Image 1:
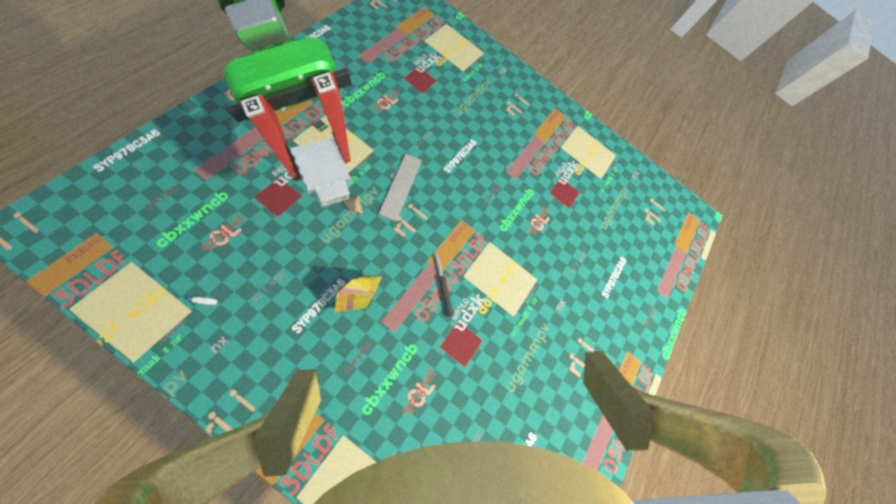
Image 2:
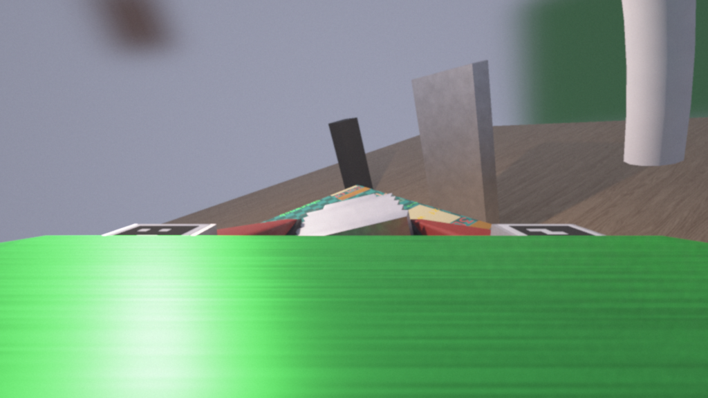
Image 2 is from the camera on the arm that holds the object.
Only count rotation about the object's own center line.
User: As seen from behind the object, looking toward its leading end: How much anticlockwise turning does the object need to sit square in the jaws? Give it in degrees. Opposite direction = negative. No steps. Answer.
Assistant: -14
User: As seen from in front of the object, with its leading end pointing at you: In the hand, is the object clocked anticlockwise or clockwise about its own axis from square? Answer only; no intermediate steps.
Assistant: Clockwise
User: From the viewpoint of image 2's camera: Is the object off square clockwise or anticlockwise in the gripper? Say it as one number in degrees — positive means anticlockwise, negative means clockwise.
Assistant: 14
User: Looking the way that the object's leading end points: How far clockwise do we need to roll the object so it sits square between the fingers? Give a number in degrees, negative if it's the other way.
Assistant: 14
